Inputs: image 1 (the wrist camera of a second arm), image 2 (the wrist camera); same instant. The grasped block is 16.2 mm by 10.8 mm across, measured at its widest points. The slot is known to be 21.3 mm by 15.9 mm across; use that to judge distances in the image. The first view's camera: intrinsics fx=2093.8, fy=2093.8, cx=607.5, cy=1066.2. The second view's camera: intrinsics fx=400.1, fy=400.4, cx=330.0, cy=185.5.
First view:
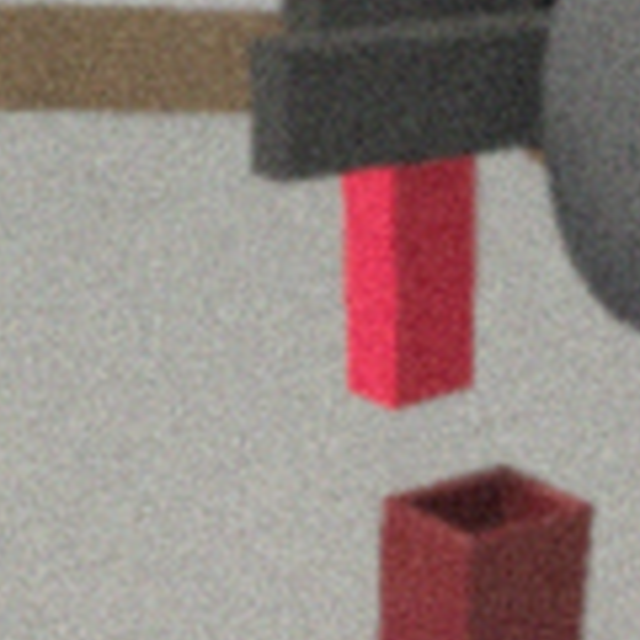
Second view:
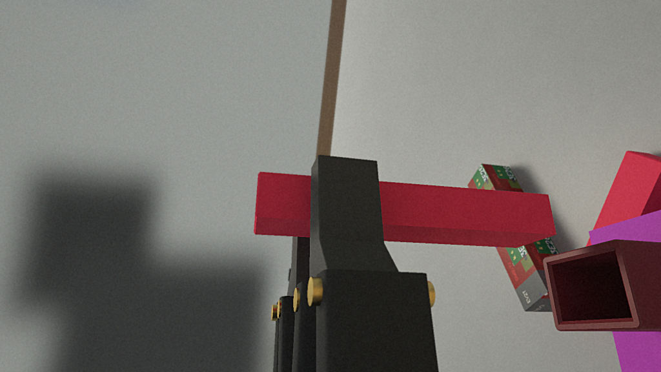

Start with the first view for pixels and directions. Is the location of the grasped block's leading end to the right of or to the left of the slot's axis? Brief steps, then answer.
Tip at [411, 390], slot at [488, 500]
Gap along the axis ≈ 11.7 mm
Pushed straight in, it lands at [408, 465]
Its miss has a component of 81.4 px to the left
Scale that way ≈ 6.56 px/mm
Offset = 81.4 / 6.56 = 12.4 mm
Answer: Left

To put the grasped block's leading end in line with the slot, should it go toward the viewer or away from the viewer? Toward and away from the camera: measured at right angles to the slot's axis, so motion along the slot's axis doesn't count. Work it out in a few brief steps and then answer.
The first view: tip at [411, 390], slot at [488, 500]
The second view: tip at [533, 222], slot at [584, 288]
Let g be the gap along the axis, d the offset away from the first view's camera, and s the offset to the right in the first view
s ≈ -12.4 mm
In the first view it looks 15.2 mm out along the axis: 0.93 g + 0.36 d + 0.01 s = 15.2
In the second view it looks -17.1 mm across the axis (down is positive): -0.81 d + 0.58 s = -17.1
Solving: g = 11.7 mm, d = 12.2 mm
Answer: Toward

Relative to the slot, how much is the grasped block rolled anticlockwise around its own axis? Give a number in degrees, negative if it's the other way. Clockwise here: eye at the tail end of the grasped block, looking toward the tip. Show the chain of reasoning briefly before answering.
Across its tip, its midline runs from [373, 402] to [448, 379]
Matched to the slot, that would run from [373, 402] to [448, 379]
So it's rolled about 0°
Answer: 0

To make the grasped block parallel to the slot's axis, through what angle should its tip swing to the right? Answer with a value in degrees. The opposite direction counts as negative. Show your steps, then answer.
Tip at [411, 390]
30 mm back along its center line: [410, 184]
If it were straight, that would be at [418, 183]
The difference has a component of 7.9 px to the left
At about 7.03 px/mm, that's 7.9 / 7.03 = 1.1 mm
Its tail end leans asin(1.1 / 30) = 2° that way, so its tip points to the right
Answer: -2
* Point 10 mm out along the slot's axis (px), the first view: [492, 435]
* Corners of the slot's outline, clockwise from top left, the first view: [400, 498], [503, 470], [575, 503], [473, 533]
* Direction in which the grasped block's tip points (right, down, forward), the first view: [-0.05, 0.79, 0.62]
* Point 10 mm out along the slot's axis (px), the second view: [552, 287]
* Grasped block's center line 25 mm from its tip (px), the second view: [448, 217]
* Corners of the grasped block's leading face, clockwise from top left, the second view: [513, 213], [548, 196], [556, 233], [518, 246]
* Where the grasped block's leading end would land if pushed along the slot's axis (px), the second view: [568, 225]
